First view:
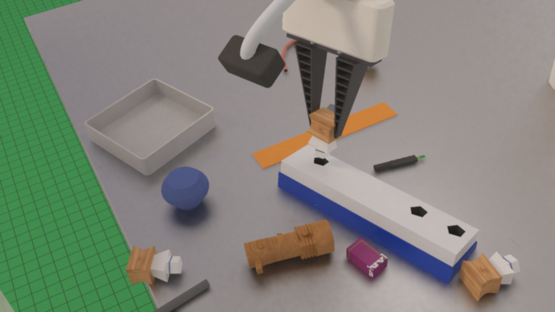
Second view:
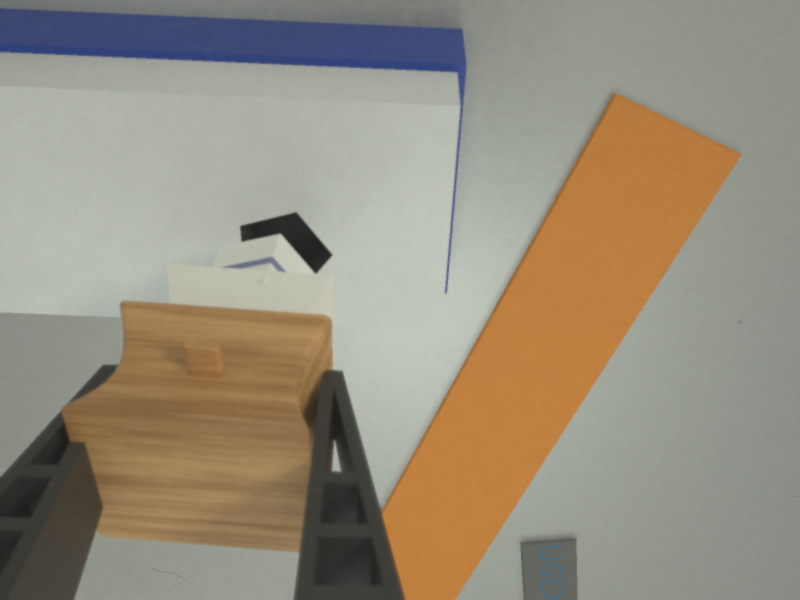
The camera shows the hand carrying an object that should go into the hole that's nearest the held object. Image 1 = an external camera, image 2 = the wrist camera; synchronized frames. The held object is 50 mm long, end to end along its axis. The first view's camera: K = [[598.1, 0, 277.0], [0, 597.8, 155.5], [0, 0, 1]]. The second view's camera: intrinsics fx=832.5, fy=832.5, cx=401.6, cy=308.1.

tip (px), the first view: (320, 154)
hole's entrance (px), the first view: (320, 161)
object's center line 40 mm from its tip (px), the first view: (326, 124)
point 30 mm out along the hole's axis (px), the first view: (323, 139)
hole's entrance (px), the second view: (282, 252)
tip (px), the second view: (267, 273)
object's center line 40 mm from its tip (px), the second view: (213, 431)
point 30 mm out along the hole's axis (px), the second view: (258, 349)
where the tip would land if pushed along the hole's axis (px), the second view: (276, 239)
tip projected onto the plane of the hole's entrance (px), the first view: (319, 162)
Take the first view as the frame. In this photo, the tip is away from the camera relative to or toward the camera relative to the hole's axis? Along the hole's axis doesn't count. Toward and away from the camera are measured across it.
toward
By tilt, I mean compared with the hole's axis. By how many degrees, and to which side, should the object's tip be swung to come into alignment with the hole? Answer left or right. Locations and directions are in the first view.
3 degrees, right
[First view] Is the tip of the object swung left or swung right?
It's swung left.
